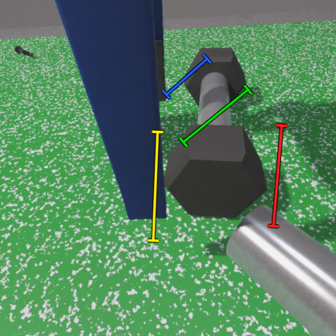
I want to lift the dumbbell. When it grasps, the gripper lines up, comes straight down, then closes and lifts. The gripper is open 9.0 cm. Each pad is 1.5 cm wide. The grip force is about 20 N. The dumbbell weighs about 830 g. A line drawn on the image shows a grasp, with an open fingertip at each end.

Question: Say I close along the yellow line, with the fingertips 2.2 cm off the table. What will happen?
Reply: A finger catches its edge, and pushes it aside.
